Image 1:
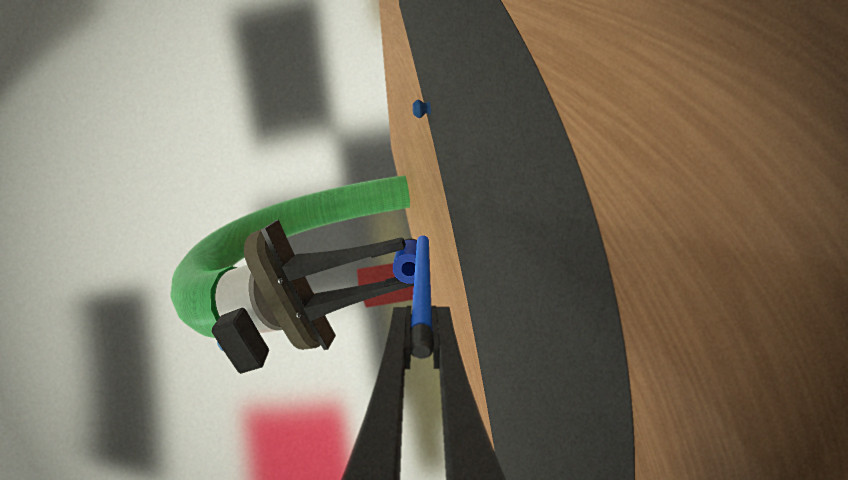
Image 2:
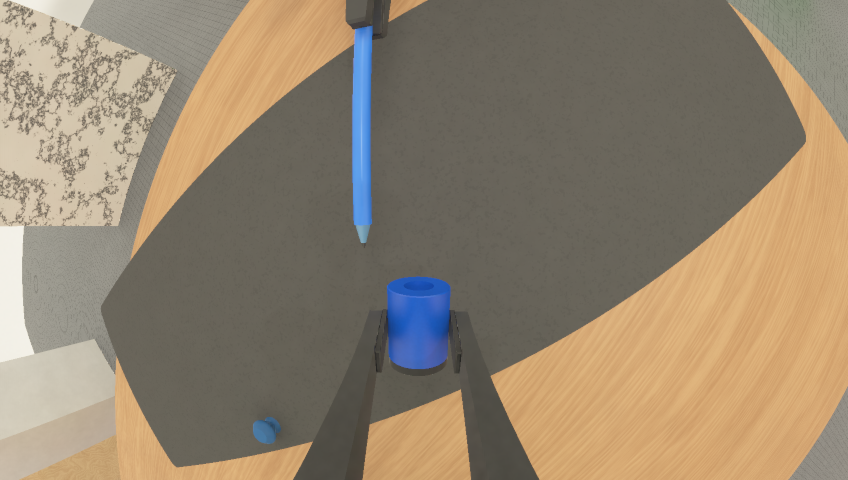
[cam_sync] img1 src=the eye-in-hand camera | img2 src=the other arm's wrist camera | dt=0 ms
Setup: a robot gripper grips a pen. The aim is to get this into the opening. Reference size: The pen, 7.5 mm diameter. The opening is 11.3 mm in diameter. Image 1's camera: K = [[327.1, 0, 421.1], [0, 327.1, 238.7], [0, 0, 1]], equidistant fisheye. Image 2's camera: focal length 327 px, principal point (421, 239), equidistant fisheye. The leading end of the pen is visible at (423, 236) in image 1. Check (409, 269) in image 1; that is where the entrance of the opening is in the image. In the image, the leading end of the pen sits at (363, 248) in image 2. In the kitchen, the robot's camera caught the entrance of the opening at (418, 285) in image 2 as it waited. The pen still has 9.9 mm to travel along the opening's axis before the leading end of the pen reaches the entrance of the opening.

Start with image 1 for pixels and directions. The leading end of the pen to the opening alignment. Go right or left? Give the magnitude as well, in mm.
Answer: Left, 8.5 mm

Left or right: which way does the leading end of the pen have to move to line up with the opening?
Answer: Left

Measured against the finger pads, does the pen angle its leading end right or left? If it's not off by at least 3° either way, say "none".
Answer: none

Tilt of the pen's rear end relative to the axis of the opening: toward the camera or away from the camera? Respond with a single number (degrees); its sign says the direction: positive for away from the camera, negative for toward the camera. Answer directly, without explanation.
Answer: -1

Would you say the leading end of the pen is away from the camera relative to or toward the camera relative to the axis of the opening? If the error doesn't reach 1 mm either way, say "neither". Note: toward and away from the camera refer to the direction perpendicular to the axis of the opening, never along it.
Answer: Toward
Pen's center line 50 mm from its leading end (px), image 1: (422, 266)
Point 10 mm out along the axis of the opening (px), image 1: (408, 275)
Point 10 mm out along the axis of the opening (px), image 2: (419, 259)
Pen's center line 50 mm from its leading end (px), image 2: (361, 129)
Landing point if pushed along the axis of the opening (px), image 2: (364, 271)
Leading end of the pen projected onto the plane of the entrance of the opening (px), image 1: (422, 231)
